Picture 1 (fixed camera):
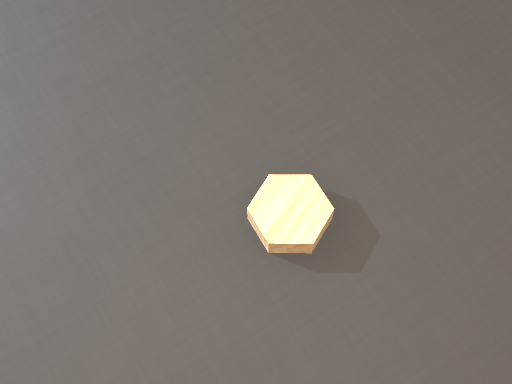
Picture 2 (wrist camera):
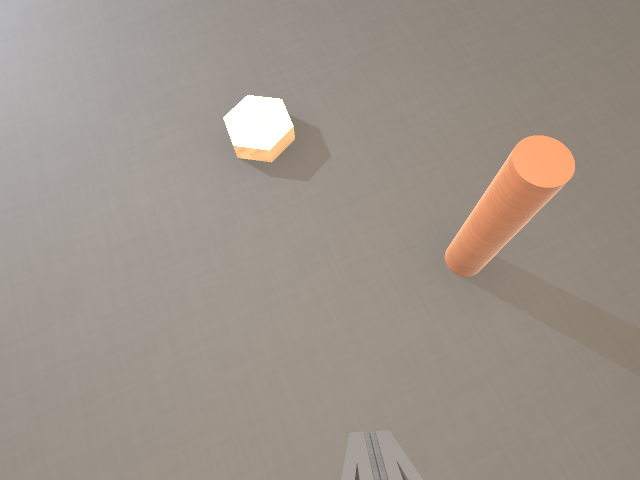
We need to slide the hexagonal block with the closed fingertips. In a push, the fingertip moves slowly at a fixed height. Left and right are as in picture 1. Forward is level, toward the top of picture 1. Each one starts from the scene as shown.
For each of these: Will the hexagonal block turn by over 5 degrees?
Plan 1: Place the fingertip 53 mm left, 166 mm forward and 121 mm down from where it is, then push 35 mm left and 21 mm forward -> No
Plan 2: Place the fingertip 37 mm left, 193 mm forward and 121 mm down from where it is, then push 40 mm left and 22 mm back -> Yes
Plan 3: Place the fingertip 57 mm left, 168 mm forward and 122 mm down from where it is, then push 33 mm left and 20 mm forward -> No
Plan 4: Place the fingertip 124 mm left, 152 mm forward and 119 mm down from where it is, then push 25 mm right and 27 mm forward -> No
